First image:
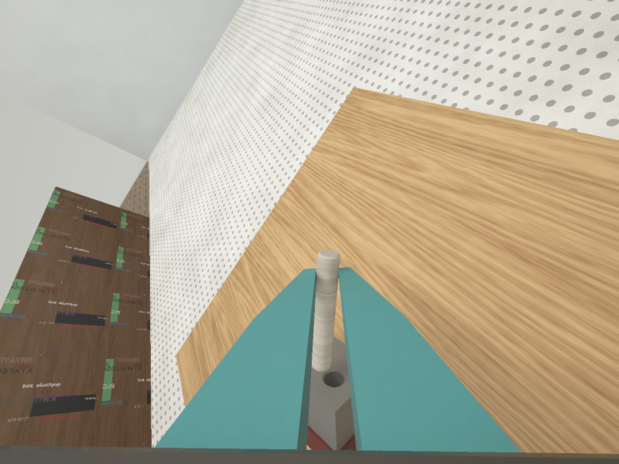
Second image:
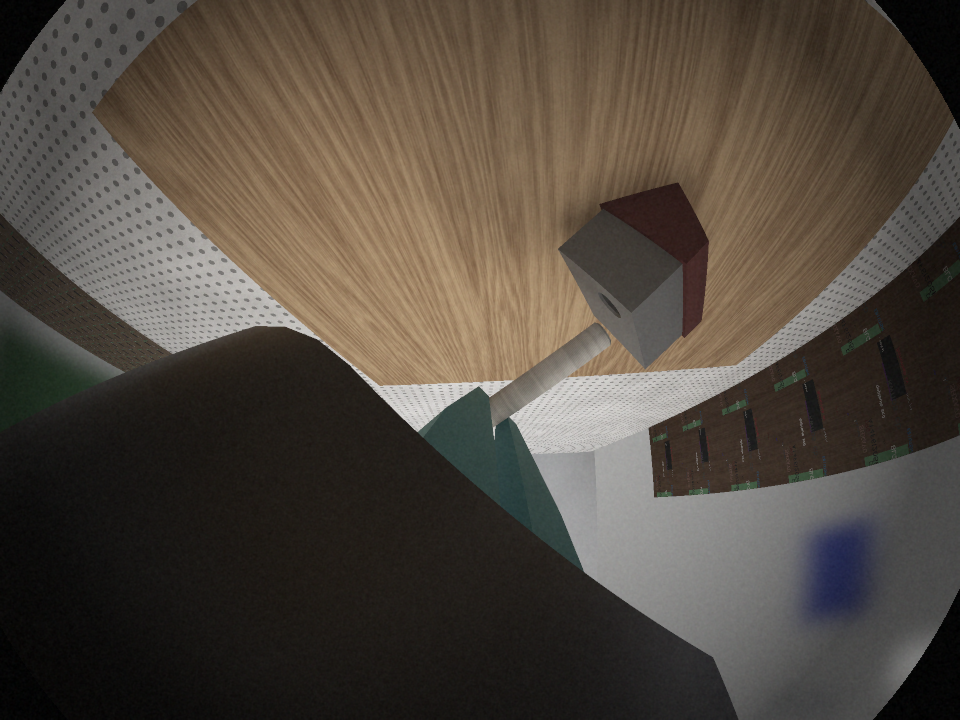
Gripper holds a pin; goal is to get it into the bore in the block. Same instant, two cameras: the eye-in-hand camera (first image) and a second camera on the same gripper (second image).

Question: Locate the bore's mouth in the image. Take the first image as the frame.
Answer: [334, 377]
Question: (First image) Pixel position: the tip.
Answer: [320, 365]
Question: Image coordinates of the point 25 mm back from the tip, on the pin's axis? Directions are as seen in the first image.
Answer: [323, 325]
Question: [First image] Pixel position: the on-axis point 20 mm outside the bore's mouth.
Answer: [332, 346]
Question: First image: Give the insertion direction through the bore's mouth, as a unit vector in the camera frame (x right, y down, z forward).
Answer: [0.06, 0.96, 0.26]
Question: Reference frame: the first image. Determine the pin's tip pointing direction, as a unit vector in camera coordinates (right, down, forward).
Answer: [-0.05, 0.96, 0.29]
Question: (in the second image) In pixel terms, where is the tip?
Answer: [604, 332]
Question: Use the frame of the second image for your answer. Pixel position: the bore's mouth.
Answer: [609, 305]
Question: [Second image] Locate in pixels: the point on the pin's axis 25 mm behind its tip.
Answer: [552, 370]
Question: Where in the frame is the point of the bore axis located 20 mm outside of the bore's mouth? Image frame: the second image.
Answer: [571, 339]
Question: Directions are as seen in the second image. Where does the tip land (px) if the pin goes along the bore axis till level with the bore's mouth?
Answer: [619, 318]
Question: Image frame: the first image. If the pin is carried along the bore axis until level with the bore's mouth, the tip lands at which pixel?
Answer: [321, 377]
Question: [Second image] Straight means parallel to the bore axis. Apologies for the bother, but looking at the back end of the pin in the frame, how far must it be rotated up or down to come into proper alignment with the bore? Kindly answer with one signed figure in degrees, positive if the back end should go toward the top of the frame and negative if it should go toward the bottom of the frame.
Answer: -5°
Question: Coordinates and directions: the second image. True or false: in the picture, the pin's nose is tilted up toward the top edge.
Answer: False
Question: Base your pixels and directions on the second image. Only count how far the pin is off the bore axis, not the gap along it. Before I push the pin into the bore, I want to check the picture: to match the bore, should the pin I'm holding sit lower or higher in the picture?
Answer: higher
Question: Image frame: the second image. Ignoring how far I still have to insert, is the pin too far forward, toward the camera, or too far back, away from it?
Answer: It's too far back.
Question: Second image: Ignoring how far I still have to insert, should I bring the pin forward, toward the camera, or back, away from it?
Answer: I should bring it forward.
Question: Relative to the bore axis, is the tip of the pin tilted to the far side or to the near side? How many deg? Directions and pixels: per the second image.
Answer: 3 degrees to the far side
